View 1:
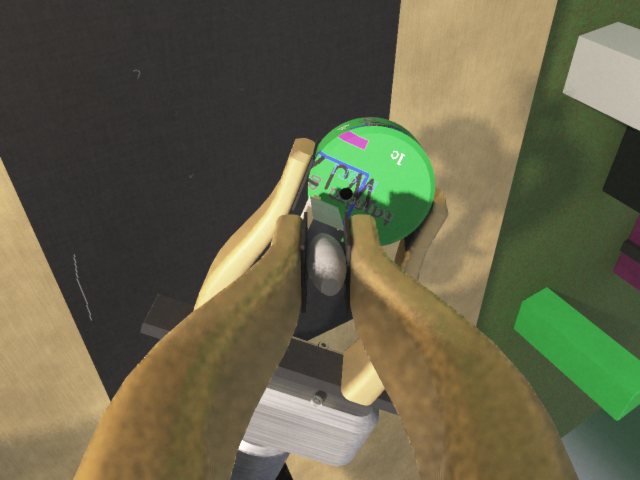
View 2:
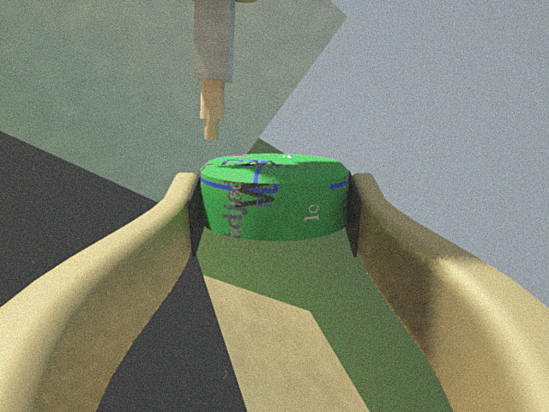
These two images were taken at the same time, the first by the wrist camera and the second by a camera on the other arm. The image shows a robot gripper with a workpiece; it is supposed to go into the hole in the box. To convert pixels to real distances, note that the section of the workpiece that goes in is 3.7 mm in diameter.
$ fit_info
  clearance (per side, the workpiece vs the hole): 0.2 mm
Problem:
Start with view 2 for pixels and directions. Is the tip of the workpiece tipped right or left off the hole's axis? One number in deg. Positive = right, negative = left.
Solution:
-3
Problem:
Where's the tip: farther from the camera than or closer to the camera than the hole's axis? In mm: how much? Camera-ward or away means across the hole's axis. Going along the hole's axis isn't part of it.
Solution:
2.6 mm closer
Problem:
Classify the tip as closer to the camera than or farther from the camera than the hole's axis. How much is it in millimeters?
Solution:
2.6 mm closer
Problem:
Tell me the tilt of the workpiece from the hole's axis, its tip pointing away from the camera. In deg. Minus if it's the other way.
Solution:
-4
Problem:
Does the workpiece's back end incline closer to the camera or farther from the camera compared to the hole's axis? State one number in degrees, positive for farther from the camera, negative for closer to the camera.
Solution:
4
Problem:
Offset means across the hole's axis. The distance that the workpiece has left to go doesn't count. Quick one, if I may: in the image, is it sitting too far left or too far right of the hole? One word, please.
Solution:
left
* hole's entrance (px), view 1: (346, 193)
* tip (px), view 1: (315, 200)
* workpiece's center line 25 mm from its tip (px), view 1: (319, 226)
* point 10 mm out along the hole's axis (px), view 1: (347, 204)
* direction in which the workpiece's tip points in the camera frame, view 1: [-0.06, -0.34, 0.94]
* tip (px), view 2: (211, 139)
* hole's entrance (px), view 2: (247, 164)
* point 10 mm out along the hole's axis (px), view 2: (247, 126)
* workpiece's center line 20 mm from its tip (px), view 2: (213, 59)
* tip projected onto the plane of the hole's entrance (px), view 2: (212, 166)
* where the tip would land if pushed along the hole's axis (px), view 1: (315, 193)
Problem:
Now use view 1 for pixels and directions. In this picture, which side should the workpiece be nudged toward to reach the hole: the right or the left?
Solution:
It should be nudged toward the right.
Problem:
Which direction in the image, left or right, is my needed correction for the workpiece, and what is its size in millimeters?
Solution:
Right, 9.7 mm
